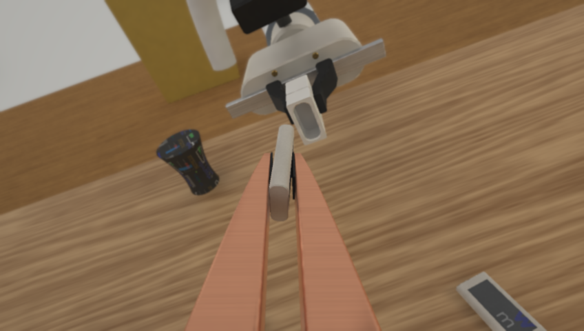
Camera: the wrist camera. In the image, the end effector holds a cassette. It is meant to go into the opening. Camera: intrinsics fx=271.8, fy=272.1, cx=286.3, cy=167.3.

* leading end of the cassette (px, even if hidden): [286, 142]
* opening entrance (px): [307, 122]
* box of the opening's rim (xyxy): [293, 103, 320, 139]
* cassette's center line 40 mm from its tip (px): [279, 199]
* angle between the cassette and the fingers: 6°
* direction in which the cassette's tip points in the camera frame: [0.07, -0.68, 0.73]
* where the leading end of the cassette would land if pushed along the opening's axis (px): [285, 117]
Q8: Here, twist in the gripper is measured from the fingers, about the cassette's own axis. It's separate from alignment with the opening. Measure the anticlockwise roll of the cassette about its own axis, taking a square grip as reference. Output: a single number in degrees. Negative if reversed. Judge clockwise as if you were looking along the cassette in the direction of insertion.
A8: 0
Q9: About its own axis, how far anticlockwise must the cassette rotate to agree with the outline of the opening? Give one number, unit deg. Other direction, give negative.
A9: 24
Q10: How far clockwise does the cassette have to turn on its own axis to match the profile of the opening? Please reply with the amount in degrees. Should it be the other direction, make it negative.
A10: -24
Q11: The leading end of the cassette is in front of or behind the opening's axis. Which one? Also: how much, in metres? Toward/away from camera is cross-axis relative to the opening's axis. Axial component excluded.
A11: in front, 0.005 m
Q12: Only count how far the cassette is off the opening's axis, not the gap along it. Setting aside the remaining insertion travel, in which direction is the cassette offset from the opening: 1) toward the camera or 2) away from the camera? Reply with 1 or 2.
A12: 1
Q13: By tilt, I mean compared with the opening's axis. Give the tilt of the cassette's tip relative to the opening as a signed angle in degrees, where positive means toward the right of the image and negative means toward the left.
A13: +6°
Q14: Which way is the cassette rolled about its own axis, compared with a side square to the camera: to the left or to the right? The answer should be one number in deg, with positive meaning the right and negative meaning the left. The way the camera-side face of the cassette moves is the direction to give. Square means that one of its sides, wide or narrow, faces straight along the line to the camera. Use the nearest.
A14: -5
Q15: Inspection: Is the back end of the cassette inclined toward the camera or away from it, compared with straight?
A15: The back end is inclined 2° away from the camera.
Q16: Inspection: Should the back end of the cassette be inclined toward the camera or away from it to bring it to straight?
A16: The back end should be inclined 2° toward the camera.
